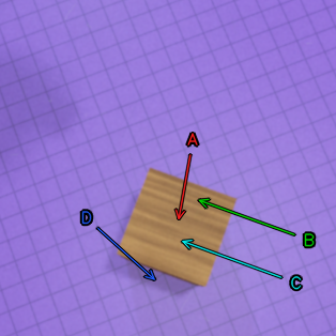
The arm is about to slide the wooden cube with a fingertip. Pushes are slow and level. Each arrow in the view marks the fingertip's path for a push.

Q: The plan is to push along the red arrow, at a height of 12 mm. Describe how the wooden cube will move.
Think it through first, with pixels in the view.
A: The push goes from (190, 154) to (178, 218).
In the view, it goes mostly down.
The center of mass is at (175, 232).
The push's line passes through the center of mass.
Pushing down, through the center of mass, slides it with almost no turn.
Answer: It slides along with almost no turn.
